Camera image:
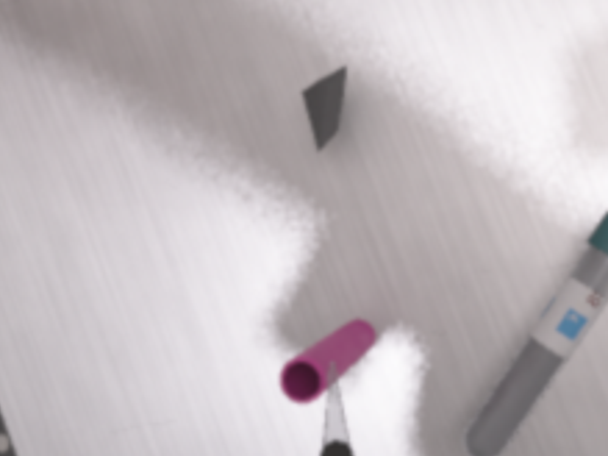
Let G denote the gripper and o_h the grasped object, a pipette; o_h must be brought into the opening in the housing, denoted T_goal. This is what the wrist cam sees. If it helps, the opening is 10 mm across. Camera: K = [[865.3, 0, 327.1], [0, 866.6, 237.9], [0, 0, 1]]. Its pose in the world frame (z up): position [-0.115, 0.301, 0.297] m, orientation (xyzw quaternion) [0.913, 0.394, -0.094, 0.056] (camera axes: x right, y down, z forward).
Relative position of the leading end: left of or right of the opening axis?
Right
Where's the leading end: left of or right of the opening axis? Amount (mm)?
Right, 10.9 mm
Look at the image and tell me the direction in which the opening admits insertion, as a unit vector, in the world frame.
[0.00, 0.00, -1.00]
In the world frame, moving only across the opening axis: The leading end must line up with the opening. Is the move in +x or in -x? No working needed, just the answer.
-x
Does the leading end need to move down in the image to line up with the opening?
Yes
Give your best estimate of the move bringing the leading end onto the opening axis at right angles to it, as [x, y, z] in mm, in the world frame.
[-2.4, -12.7, 0.0]
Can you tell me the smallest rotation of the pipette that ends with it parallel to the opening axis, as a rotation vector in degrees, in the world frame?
[2, -17, 0]
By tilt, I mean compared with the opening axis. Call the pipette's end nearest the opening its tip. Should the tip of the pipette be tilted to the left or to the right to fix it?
The tip should be tilted to the right.
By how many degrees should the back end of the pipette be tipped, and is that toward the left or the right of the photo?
13°, toward the left.
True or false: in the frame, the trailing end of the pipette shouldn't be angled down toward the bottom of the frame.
True
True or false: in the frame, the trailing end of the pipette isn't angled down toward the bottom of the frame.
False
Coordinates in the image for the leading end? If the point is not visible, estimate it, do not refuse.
(332, 364)
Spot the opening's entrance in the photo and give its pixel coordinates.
(302, 380)
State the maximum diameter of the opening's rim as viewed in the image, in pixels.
39 px
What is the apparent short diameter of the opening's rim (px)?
37 px
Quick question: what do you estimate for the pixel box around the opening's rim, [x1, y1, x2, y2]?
[283, 361, 320, 399]
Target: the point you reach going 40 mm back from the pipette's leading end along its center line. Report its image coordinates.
(336, 439)
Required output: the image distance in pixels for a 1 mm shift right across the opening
3.8
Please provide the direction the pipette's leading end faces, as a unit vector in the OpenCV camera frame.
[-0.01, -0.22, 0.97]
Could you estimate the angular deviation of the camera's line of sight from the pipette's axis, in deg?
21°
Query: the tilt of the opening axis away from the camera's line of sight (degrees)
18°
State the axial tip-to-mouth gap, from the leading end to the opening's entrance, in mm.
13.5 mm
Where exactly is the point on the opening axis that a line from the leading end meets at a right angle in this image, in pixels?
(288, 391)
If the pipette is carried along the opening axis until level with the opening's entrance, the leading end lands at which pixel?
(343, 355)
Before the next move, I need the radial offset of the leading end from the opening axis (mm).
13.0 mm
